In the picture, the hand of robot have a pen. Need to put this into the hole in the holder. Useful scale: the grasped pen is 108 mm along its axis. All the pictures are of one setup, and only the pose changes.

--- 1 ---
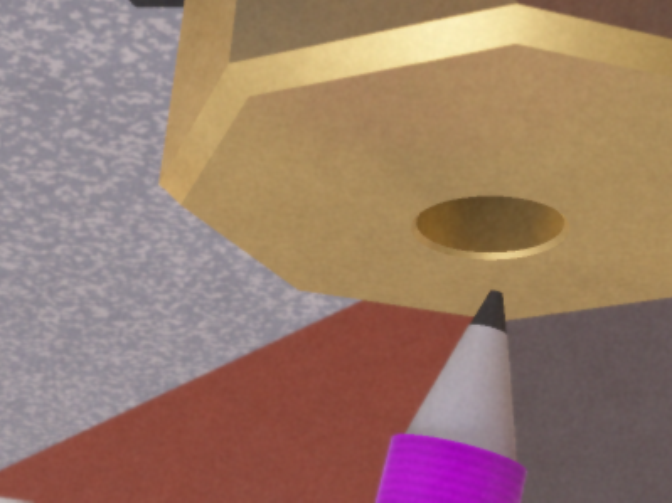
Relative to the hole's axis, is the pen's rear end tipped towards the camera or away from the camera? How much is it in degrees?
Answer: Away, 5°
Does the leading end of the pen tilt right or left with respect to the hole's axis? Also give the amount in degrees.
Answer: Right, 13°
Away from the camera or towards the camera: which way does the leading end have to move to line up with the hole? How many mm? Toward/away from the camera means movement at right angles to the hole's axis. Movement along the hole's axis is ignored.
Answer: Towards, 2 mm
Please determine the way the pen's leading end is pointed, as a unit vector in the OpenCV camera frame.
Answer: [0.22, -0.84, 0.50]
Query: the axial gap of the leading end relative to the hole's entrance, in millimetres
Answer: 4 mm

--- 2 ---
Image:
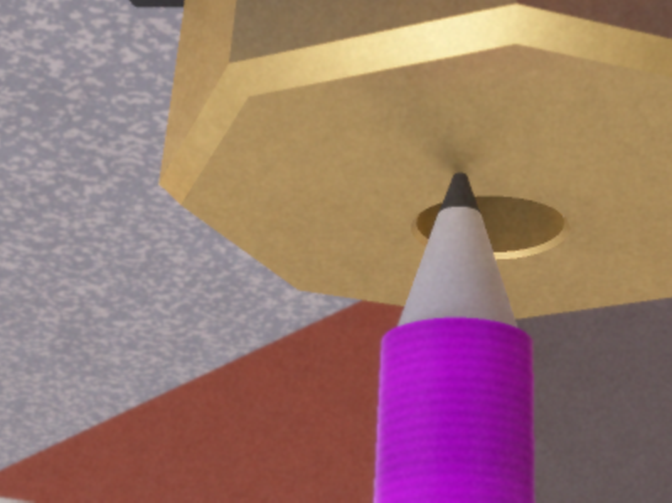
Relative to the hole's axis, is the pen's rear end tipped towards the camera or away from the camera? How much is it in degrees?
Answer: 0°
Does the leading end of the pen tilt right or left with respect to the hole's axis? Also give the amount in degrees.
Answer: 0°
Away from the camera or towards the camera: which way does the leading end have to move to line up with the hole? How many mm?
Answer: Away, 9 mm
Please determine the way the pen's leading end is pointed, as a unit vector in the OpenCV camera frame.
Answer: [0.00, -0.81, 0.58]
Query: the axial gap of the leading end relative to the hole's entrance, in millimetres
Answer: 0 mm

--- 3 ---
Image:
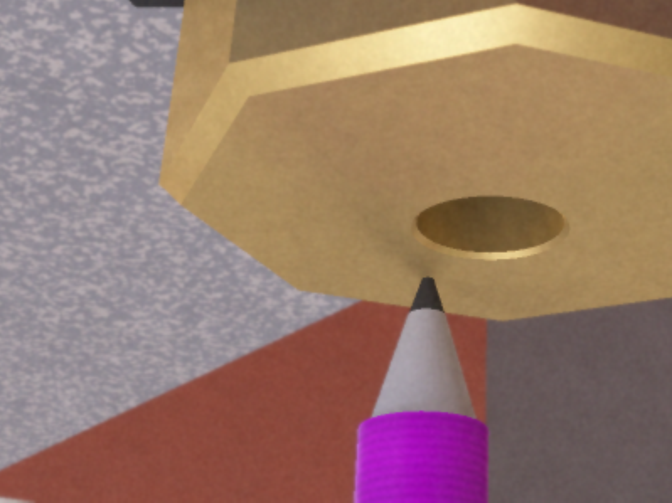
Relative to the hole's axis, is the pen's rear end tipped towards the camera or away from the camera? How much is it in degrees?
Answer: 0°
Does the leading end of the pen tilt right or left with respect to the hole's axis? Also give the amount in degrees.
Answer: 0°
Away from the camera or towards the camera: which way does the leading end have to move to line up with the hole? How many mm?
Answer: Towards, 9 mm
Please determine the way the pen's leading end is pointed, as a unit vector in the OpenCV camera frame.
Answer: [0.00, -0.81, 0.58]
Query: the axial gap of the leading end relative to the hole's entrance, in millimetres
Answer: 0 mm

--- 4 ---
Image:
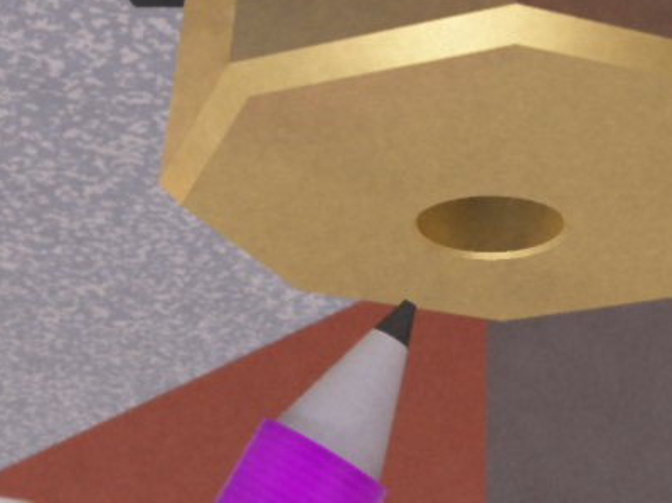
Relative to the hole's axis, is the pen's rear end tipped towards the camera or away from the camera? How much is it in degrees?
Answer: Away, 7°
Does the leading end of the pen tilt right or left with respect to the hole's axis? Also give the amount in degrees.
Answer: Right, 28°
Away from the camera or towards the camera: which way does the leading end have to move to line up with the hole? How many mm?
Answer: 0 mm
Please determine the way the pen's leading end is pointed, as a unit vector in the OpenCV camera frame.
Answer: [0.47, -0.77, 0.44]
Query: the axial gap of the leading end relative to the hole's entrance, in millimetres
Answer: 6 mm

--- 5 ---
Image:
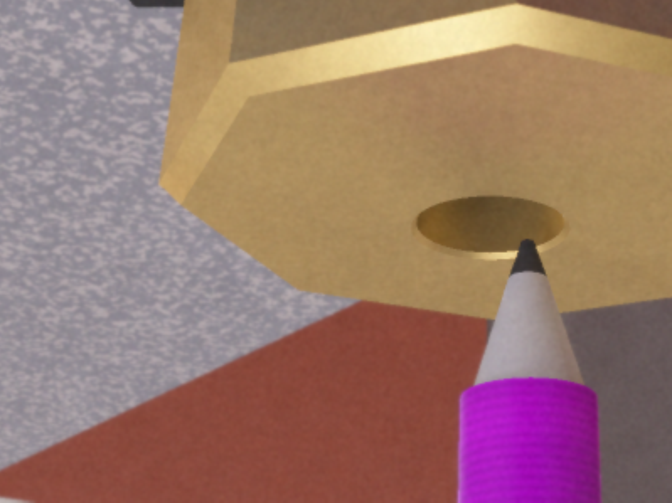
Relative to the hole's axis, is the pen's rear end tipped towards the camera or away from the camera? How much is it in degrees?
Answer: 0°
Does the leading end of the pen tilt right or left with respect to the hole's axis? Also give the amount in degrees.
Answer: 0°
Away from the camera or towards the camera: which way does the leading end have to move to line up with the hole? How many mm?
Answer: Towards, 2 mm
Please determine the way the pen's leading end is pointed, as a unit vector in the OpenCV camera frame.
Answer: [0.00, -0.81, 0.58]
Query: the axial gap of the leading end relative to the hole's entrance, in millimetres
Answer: 0 mm

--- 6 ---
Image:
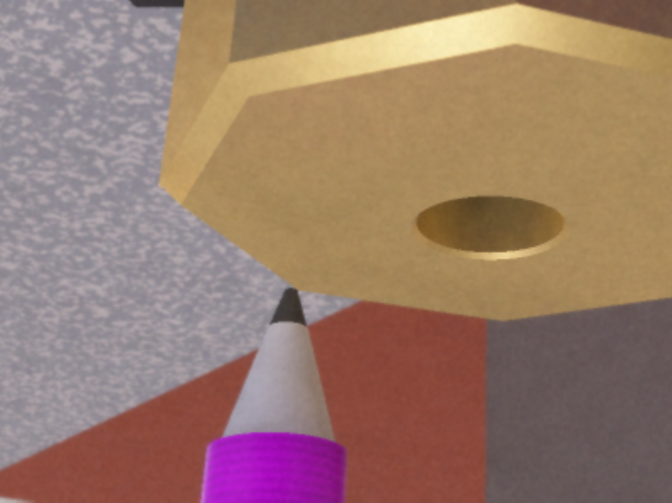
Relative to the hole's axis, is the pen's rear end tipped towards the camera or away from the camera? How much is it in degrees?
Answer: 0°
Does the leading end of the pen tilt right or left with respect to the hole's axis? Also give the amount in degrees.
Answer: 0°
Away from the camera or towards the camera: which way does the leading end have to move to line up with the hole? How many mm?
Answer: Towards, 4 mm
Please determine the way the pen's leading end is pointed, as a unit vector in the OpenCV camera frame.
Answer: [0.00, -0.81, 0.58]
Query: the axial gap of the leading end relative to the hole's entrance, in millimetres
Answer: 3 mm

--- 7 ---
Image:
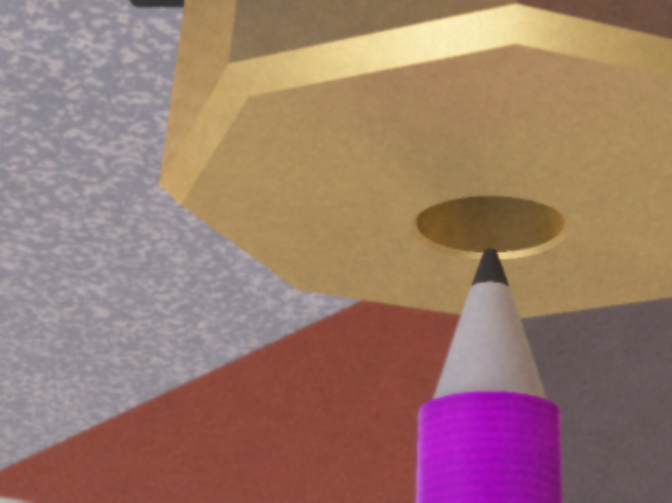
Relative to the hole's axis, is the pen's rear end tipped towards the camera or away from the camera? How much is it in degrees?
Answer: 0°
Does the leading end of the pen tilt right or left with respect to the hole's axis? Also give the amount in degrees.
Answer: 0°
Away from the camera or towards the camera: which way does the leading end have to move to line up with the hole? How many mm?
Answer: 0 mm
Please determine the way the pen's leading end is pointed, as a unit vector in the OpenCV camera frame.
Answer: [0.00, -0.81, 0.58]
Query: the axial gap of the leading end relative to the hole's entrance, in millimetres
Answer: 2 mm
